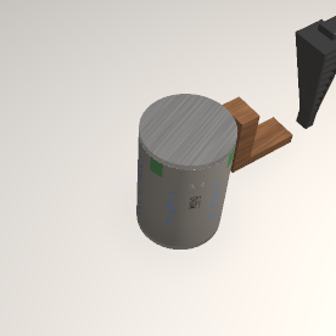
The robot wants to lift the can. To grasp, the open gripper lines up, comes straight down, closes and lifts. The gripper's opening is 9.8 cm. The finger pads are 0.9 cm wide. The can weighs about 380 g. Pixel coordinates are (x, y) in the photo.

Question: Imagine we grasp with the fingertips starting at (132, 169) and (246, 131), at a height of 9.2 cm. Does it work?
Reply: Yes.
